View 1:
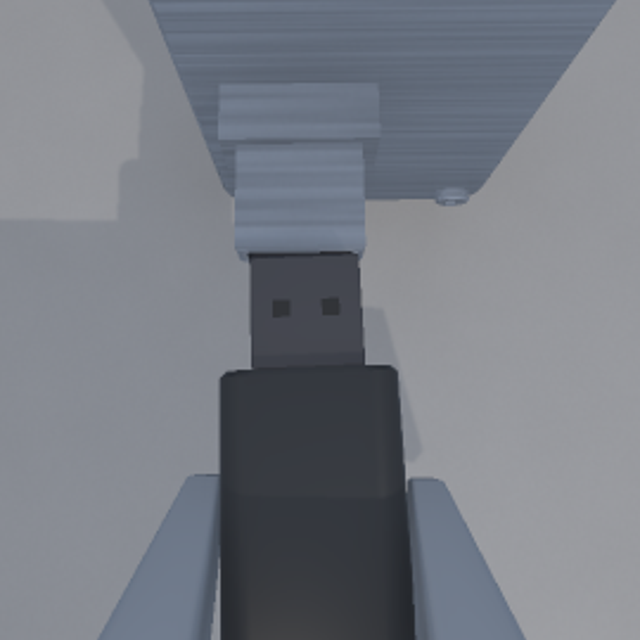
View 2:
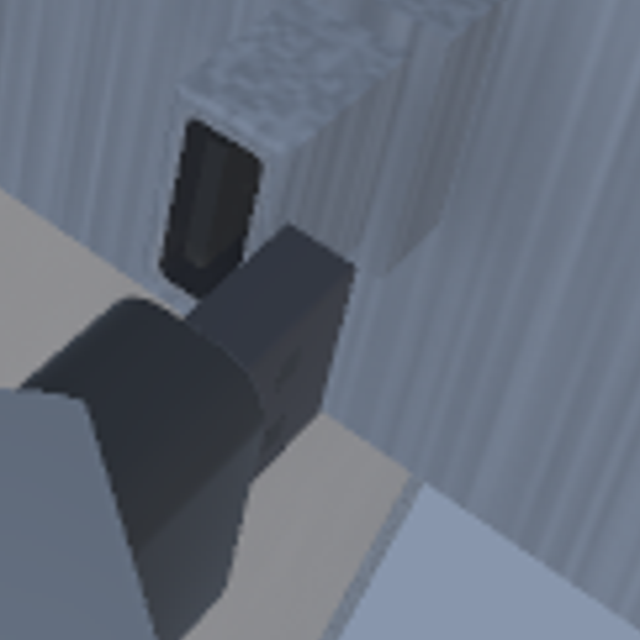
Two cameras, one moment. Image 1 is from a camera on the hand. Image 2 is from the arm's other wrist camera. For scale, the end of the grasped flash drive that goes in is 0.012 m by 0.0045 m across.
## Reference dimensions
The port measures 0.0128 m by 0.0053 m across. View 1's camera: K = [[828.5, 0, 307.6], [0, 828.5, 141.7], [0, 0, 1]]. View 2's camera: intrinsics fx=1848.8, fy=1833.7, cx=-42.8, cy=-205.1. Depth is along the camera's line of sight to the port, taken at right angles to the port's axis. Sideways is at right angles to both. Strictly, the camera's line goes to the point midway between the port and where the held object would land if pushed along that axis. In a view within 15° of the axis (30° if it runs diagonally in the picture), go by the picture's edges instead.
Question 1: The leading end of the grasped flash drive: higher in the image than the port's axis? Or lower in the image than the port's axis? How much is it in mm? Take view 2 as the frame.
Lower, 7 mm

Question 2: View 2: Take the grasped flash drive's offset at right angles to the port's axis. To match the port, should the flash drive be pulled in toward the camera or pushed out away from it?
Pushed out

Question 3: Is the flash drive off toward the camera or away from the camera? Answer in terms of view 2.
toward the camera

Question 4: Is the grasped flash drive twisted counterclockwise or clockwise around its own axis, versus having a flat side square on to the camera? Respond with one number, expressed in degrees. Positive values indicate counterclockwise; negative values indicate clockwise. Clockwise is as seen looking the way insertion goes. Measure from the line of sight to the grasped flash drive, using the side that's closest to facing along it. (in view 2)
20.8
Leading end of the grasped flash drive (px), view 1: (304, 258)
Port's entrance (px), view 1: (300, 255)
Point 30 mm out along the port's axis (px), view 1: (302, 526)
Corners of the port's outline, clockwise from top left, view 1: (246, 252), (354, 251), (352, 259), (249, 260)
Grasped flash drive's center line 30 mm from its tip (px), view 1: (315, 555)
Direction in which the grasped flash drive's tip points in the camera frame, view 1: [-0.04, -0.95, 0.32]
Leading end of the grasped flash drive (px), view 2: (305, 318)
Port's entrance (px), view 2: (209, 219)
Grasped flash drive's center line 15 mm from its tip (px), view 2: (138, 481)
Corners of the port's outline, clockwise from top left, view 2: (188, 112), (265, 160), (228, 321), (157, 273)
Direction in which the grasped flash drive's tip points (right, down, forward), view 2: [0.67, -0.36, 0.64]
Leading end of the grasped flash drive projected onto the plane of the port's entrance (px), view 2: (322, 301)
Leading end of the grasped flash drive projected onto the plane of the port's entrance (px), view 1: (304, 242)

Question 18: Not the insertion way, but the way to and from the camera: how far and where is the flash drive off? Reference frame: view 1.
8 mm too close to the camera

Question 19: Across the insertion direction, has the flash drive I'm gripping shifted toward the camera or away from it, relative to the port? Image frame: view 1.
It has shifted toward the camera.
